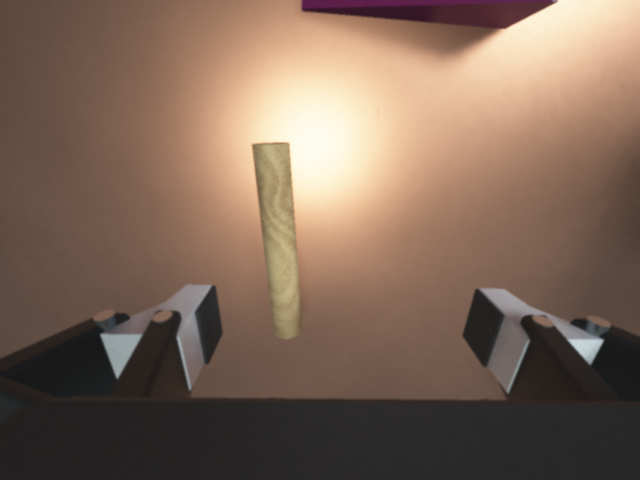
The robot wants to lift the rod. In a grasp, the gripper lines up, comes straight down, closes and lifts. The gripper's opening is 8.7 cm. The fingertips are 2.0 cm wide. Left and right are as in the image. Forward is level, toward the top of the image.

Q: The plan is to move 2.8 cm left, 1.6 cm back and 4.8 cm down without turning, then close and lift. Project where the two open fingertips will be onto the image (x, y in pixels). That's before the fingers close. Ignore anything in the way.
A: (200, 278) and (363, 281)

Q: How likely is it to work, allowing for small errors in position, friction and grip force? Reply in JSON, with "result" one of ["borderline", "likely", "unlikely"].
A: {"result": "likely"}

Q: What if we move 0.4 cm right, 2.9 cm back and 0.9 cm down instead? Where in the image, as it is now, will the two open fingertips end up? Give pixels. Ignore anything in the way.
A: (246, 353) and (452, 355)

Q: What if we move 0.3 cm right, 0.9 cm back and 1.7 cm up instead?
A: (215, 369) and (499, 372)

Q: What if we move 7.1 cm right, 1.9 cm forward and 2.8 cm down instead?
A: (406, 229) and (614, 232)
